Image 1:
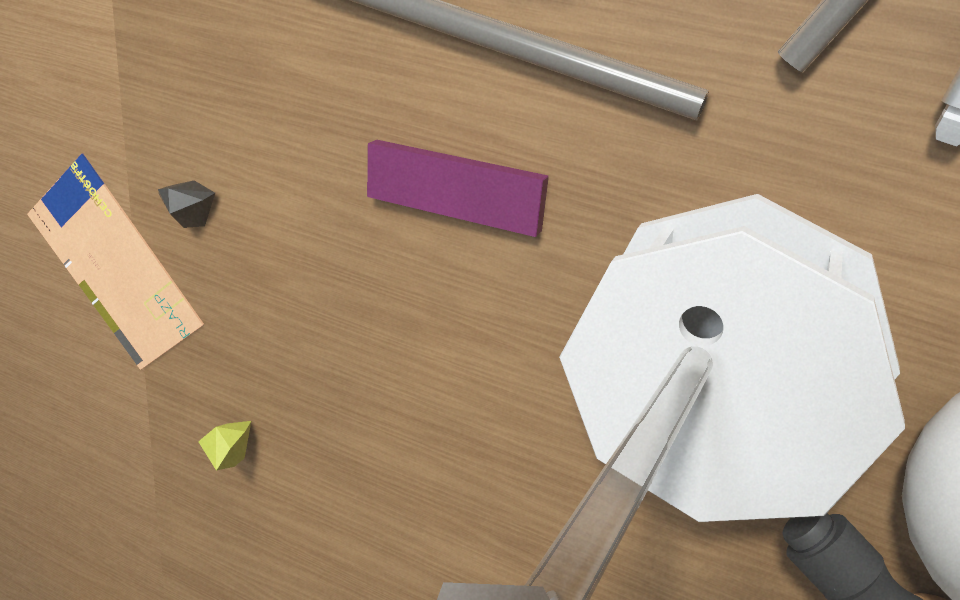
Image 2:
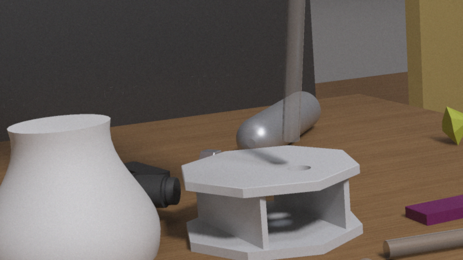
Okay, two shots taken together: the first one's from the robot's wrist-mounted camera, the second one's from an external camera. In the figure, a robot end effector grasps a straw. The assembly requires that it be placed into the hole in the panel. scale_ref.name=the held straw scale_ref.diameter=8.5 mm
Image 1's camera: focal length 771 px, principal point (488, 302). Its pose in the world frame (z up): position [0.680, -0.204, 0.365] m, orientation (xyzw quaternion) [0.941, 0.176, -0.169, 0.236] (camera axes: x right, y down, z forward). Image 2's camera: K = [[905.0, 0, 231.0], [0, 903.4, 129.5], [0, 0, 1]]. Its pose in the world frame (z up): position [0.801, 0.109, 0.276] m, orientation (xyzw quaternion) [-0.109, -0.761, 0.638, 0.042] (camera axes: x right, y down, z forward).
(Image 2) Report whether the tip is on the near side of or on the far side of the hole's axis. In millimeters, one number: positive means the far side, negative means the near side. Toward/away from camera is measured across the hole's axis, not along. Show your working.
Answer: Image 2: tip at (290, 139), hole at (299, 168)
Image 1: tip at (695, 362), hole at (700, 326)
Let g be the gap along the axis, d the offset away from image 2's camera, and s the offset to the right in image 2
s ≈ -3.1 mm
In image 2 it looks 13.8 mm out along the axis: 0.97 g + 0.23 d = 13.8
In image 1 it looks 8.9 mm out along the axis: 0.44 g + 0.85 d - 0.28 s = 8.9
Solving: g = 13.7 mm, d = 2.4 mm
Answer: +2.4

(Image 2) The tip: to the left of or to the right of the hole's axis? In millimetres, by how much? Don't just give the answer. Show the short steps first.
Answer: Tip at (290, 139), hole at (299, 168)
Gap along the axis ≈ 13.6 mm
Pushed straight in, it lands at (292, 167)
Its miss has a component of 6.4 px left
Scale that way ≈ 2.09 px/mm
Offset = 6.4 / 2.09 = 3.1 mm
Answer: Left, 3.1 mm

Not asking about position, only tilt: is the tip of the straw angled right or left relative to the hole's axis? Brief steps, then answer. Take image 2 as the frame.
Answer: Tip at (290, 139)
50 mm back along its center line: (294, 36)
If it were straight, that would be at (283, 35)
The difference has a component of 10.6 px right
At about 2.16 px/mm, that's 10.6 / 2.16 = 4.9 mm
Its back end leans asin(4.9 / 50) = 6° that way, so its tip points left
Answer: Left

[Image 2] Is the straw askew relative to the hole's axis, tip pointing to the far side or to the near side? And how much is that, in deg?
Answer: Far side, 6 deg
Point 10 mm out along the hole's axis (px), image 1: (694, 342)
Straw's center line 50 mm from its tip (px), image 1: (645, 445)
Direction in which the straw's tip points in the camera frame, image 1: [0.43, -0.25, 0.87]
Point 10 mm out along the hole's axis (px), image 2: (297, 147)
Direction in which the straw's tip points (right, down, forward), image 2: [-0.02, 0.96, 0.28]
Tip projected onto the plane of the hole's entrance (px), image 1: (704, 339)

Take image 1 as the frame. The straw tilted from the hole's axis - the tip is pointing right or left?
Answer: Right
